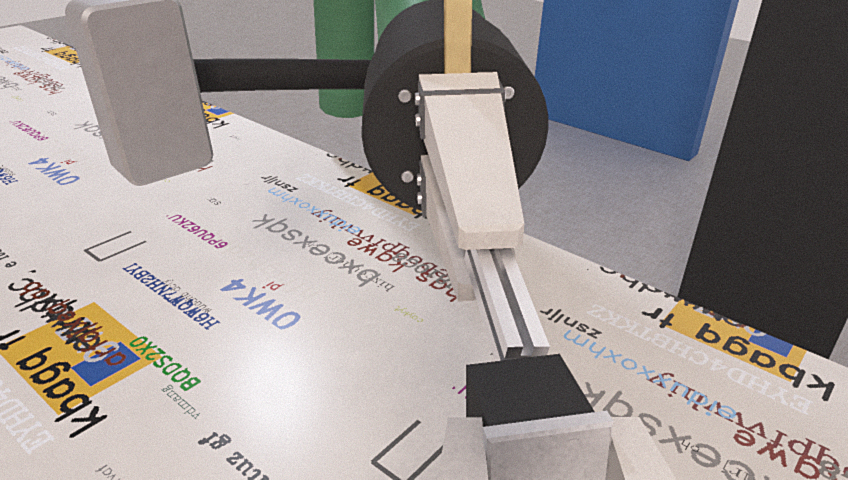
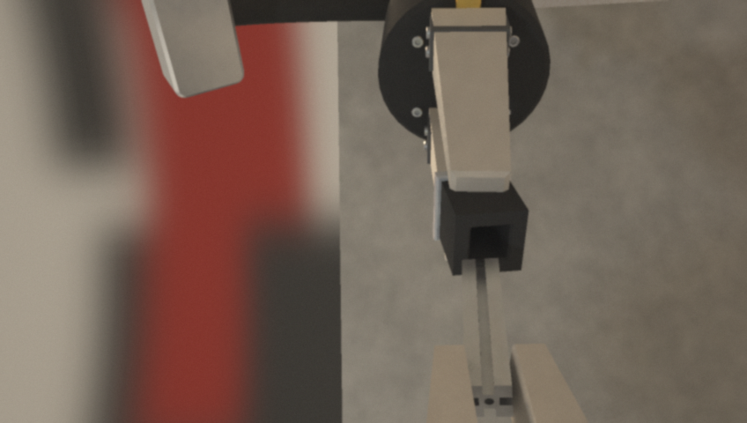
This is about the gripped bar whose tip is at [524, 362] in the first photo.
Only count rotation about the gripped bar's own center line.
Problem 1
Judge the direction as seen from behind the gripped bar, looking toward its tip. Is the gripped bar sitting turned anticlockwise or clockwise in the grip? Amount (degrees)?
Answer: anticlockwise, 7°

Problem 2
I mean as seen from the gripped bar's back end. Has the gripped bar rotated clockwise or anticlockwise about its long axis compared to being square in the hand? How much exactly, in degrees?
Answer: anticlockwise, 7°

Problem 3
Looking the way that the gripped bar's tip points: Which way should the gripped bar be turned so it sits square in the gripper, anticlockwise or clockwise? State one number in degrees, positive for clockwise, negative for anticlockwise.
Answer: 7
